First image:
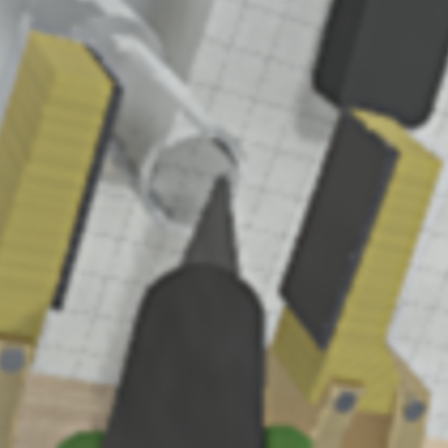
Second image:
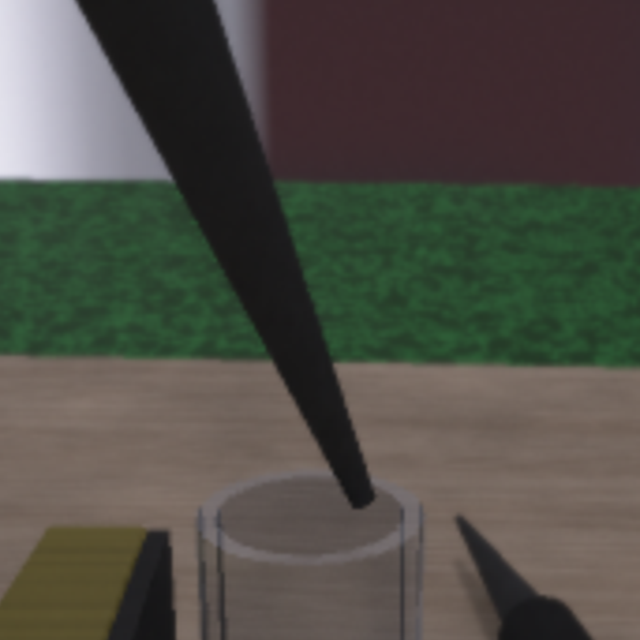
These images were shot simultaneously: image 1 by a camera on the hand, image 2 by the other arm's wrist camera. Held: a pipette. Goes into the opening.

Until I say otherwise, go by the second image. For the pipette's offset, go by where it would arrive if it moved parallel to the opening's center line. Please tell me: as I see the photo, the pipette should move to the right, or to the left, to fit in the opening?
To the left

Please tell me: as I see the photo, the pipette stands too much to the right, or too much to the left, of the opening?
Too much to the right

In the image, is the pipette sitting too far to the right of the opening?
Yes

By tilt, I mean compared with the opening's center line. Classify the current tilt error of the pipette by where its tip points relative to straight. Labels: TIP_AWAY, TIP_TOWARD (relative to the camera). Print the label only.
TIP_AWAY

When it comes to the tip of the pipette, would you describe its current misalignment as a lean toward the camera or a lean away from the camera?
Away

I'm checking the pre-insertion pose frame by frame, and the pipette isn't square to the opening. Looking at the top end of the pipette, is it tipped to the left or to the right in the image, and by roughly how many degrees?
To the left, about 20.8°

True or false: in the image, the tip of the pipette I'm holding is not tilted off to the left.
True

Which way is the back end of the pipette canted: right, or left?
It's canted left.
